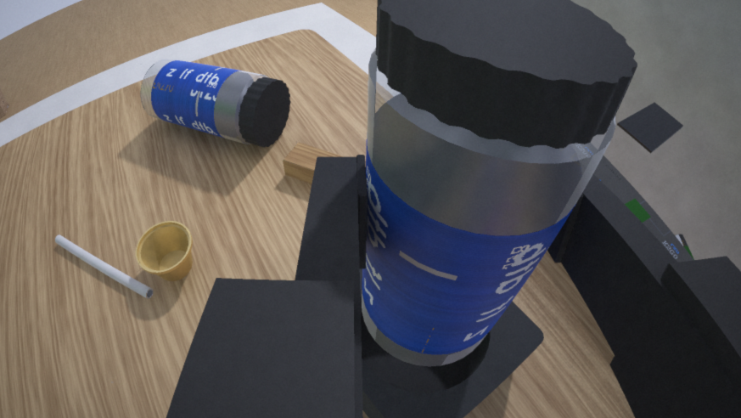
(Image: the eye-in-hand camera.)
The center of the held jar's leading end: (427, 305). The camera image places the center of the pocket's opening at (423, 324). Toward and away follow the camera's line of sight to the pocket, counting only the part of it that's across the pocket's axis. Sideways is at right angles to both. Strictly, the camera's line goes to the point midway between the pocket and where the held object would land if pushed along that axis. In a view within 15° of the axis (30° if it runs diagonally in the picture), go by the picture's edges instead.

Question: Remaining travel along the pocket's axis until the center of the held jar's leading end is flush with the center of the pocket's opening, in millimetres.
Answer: 12.1 mm

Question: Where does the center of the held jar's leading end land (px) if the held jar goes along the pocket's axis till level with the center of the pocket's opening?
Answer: (422, 317)

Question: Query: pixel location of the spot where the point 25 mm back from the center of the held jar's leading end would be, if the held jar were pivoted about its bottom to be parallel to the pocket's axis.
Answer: (438, 273)
